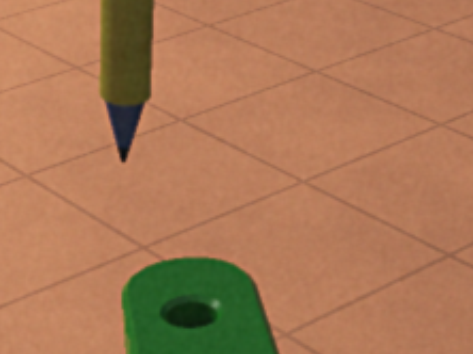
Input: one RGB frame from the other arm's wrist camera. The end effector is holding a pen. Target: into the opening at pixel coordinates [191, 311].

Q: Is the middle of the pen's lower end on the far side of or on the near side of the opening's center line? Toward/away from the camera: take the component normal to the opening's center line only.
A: far side

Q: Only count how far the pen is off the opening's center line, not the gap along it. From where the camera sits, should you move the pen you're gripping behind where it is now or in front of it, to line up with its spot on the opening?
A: In front

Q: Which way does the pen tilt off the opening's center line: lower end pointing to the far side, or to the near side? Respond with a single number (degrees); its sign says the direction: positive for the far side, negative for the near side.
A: 1.1

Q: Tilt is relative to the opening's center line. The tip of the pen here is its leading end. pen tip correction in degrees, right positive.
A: 5.3

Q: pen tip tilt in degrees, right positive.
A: -5.3
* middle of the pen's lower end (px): (123, 161)
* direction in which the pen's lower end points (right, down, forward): [-0.08, 0.81, 0.58]
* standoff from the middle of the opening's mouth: 26 mm
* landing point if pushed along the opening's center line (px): (134, 297)
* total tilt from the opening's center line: 5.4°
